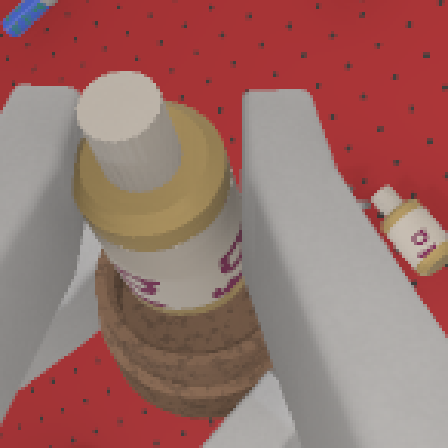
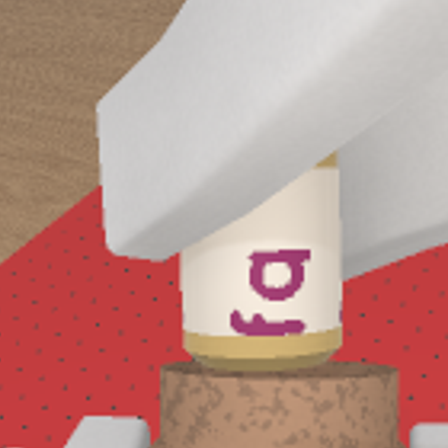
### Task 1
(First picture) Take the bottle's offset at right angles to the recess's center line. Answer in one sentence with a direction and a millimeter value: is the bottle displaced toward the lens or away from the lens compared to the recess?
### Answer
It is displaced 2 mm away from the lens.
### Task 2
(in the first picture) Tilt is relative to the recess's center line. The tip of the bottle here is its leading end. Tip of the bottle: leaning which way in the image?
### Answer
Right
